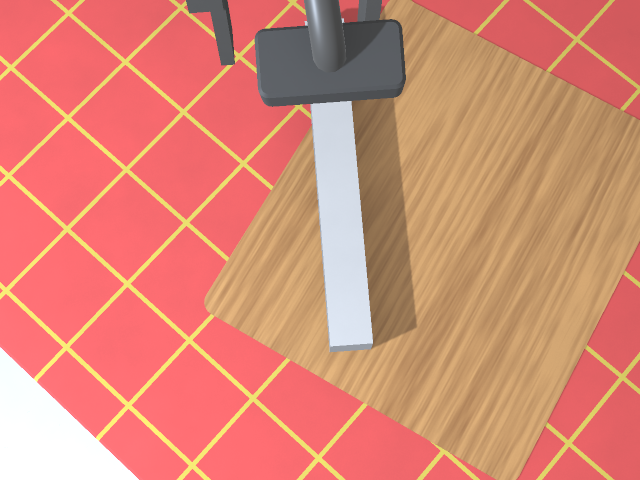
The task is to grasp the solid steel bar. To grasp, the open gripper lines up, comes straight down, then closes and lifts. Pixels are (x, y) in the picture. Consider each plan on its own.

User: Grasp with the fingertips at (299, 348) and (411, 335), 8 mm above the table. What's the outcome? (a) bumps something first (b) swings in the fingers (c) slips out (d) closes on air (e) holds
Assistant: b

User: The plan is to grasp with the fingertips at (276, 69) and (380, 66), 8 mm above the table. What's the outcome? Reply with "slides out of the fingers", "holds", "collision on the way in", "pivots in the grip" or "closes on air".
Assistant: pivots in the grip

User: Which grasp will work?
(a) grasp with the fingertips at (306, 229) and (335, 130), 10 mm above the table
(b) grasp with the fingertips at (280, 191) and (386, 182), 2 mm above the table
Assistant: (b)

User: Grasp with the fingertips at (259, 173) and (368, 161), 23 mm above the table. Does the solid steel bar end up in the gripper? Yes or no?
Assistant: Yes

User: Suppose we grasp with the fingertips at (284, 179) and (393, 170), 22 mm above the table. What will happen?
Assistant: It's held firmly, and lifts cleanly.

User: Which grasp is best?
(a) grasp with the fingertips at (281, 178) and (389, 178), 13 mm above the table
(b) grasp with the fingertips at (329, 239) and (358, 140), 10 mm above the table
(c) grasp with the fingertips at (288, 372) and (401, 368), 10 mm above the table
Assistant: (a)
